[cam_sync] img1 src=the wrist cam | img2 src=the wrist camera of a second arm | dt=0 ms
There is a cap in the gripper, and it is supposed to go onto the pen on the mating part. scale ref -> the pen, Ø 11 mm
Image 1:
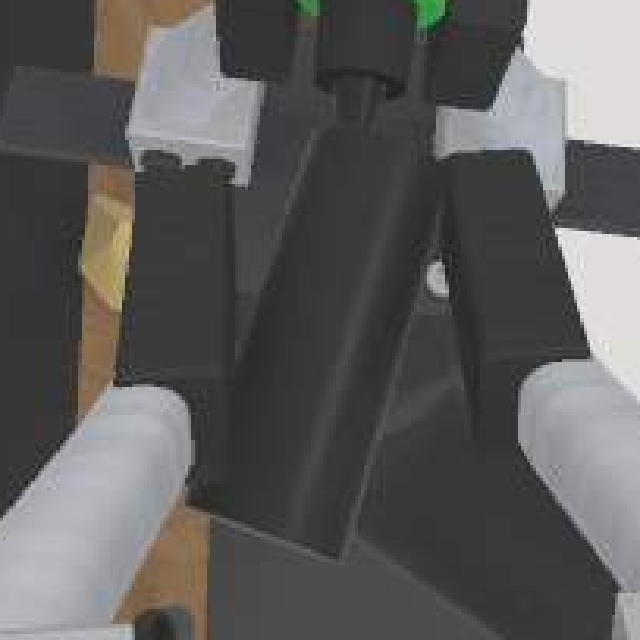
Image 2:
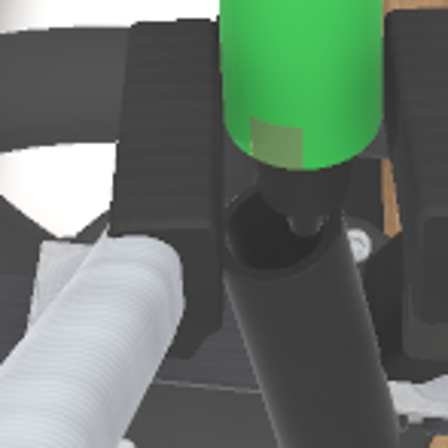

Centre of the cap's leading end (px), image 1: [382, 155]
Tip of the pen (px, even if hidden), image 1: [352, 141]
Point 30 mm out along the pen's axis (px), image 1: [314, 458]
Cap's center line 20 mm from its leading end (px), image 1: [319, 352]
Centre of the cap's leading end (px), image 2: [277, 225]
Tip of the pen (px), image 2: [305, 225]
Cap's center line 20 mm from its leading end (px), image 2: [313, 348]
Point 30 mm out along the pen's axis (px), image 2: [309, 414]
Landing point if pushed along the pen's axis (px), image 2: [276, 215]
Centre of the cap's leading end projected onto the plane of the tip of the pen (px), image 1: [383, 140]
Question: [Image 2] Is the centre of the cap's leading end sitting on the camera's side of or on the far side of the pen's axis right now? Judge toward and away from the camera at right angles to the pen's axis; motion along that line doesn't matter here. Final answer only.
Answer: Far side
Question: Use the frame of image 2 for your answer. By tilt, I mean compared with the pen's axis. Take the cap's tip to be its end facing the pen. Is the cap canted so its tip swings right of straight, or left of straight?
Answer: Left
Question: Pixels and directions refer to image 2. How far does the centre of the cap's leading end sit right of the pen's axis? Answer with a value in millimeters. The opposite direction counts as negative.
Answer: -3.1
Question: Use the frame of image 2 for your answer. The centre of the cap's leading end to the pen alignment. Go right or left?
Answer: Right
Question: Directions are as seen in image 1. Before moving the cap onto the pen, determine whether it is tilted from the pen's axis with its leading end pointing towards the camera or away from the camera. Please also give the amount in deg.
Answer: 1° away
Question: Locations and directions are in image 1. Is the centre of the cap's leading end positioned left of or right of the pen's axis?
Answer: Right
